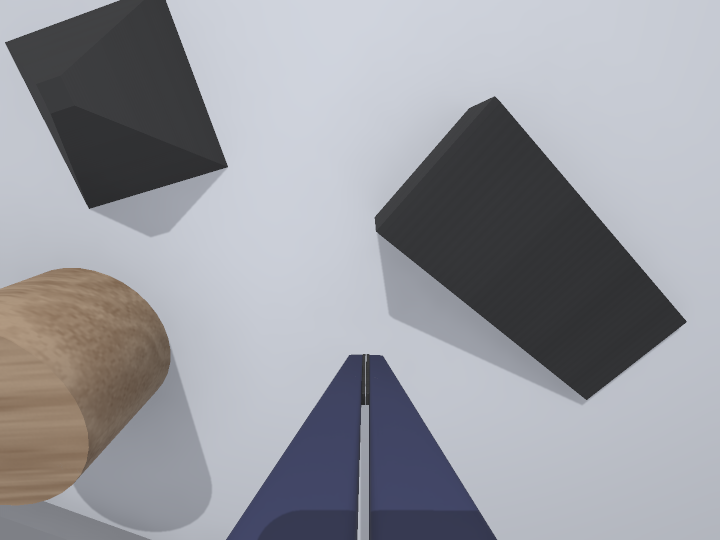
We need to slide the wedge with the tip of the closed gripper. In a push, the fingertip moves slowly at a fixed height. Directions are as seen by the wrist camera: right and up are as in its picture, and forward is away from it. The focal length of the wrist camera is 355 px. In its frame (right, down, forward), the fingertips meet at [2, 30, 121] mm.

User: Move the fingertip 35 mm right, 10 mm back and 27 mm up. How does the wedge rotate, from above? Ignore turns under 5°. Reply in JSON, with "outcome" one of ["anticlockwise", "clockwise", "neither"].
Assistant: {"outcome": "neither"}

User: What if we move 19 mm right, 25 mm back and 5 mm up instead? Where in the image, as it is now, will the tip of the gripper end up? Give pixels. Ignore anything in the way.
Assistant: [438, 365]

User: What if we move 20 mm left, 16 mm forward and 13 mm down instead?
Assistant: [312, 383]

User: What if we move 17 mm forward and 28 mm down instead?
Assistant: [365, 419]
